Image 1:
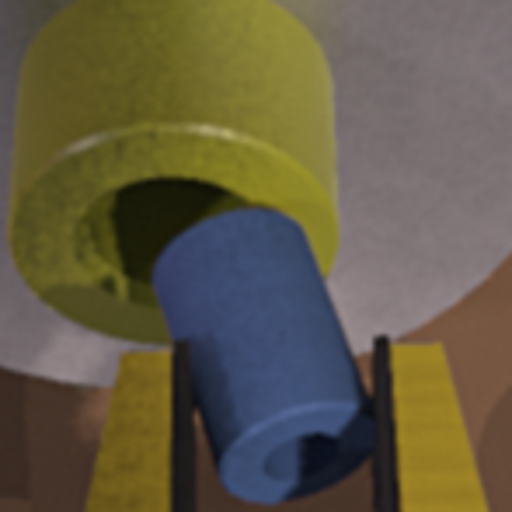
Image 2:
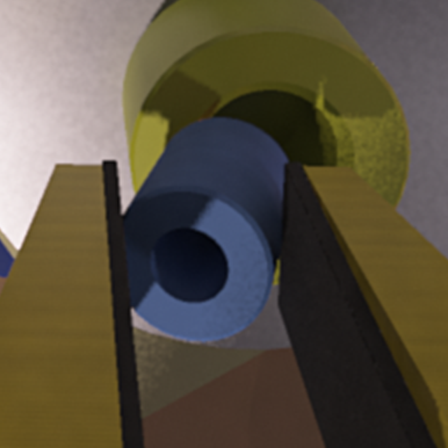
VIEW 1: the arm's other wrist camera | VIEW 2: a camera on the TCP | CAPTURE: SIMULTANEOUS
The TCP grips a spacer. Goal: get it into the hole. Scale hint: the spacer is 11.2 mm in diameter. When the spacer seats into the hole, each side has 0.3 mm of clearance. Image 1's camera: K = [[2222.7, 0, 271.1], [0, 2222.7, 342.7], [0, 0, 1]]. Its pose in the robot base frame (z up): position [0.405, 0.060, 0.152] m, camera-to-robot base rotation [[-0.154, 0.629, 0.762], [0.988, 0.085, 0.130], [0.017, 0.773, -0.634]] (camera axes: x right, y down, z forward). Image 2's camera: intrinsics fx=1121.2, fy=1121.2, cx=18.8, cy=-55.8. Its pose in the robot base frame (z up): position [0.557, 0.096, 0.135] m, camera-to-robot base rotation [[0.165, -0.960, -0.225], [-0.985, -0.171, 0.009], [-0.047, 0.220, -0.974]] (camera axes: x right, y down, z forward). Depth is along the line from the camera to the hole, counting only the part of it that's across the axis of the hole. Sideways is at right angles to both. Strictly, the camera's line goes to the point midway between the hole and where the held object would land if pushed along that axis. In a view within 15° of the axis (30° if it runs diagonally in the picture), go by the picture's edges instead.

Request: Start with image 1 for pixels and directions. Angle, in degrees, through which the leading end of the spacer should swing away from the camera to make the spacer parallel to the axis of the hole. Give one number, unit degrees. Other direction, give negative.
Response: 4
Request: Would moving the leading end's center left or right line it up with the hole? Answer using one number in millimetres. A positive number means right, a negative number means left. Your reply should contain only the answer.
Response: -4
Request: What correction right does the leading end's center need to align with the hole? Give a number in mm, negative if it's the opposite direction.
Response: -4
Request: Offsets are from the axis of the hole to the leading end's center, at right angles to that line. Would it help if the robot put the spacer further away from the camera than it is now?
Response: Yes
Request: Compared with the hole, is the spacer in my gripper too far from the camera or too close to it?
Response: It's too close to the camera.
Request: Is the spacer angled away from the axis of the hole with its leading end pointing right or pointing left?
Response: Left
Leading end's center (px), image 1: [231, 263]
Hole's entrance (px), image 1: [173, 245]
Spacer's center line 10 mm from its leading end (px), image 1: [272, 376]
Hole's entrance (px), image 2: [269, 160]
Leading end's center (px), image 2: [224, 183]
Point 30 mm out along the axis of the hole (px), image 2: [357, 370]
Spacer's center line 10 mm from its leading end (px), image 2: [205, 229]
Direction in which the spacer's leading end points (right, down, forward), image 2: [0.32, -0.13, 0.94]
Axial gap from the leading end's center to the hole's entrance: 3 mm
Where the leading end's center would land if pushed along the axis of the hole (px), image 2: [220, 170]
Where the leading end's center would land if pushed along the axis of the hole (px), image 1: [230, 234]
